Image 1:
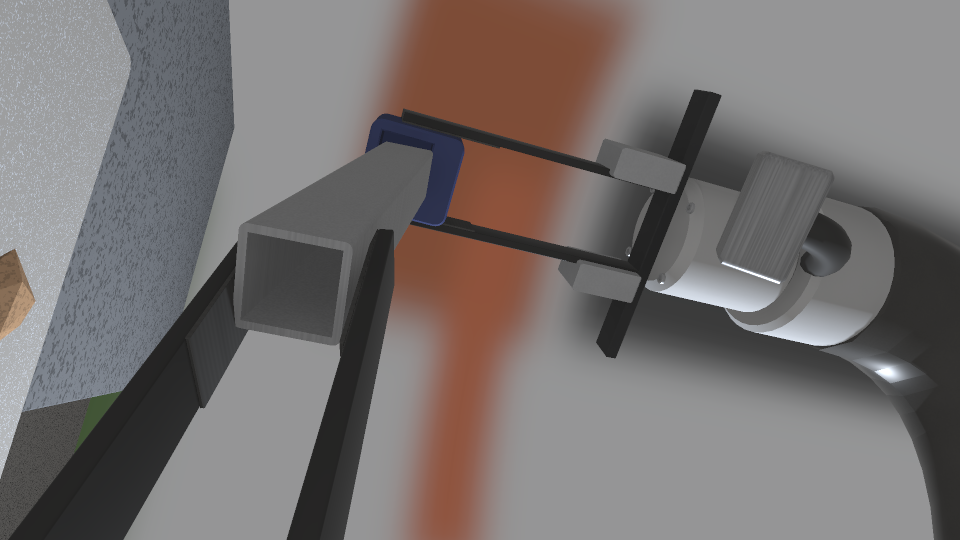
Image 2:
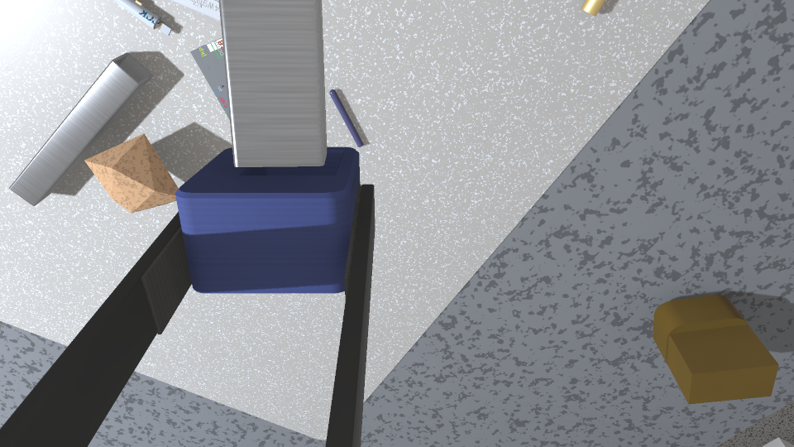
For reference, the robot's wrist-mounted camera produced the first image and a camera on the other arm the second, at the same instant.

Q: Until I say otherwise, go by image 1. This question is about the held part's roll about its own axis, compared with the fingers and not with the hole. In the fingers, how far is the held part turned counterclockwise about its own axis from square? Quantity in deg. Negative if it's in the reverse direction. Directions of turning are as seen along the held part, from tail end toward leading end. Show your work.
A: Across its leading end, its midline runs from [380, 165] to [429, 175]
Square in the fingers, that would run from [379, 169] to [429, 172]
So it's rolled about 9° clockwise
Answer: -9

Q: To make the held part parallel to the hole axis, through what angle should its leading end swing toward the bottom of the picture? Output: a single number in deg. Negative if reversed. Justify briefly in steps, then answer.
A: Leading end at [404, 170]
50 mm back along its center line: [382, 193]
If it were straight, that would be at [397, 199]
The difference has a component of 5.2 px toward the top of the picture
At about 3.07 px/mm, that's 5.2 / 3.07 = 1.7 mm
Its tail end leans asin(1.7 / 50) = 2° that way, so its leading end points toward the bottom of the picture
Answer: -2

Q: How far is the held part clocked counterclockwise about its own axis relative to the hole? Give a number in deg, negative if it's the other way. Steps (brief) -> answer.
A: Across its leading end, its midline runs from [380, 165] to [429, 175]
Matched to the hole, that would run from [380, 163] to [428, 178]
So it's rolled about 5° counterclockwise
Answer: 5

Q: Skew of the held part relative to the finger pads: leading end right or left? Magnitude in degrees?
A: Right, 4 degrees

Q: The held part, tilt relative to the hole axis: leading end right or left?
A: Right

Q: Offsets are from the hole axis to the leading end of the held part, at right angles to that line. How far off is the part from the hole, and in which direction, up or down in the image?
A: 3.0 mm down

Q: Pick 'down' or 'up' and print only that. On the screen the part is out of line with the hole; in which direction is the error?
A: down
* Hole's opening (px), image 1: [401, 162]
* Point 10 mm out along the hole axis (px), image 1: [400, 167]
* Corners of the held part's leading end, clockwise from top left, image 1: [383, 140], [433, 151], [425, 200], [376, 190]
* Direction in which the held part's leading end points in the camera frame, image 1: [0.03, -0.30, 0.95]
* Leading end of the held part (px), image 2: [284, 158]
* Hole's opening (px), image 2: [296, 161]
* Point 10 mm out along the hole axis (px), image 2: [293, 121]
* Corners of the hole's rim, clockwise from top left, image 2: [264, 150], [342, 150], [333, 174], [242, 174]
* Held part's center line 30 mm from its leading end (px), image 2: [275, 25]
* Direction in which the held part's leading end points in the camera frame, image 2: [-0.01, 0.95, 0.30]
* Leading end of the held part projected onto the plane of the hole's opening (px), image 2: [284, 163]
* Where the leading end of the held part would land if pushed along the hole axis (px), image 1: [404, 170]
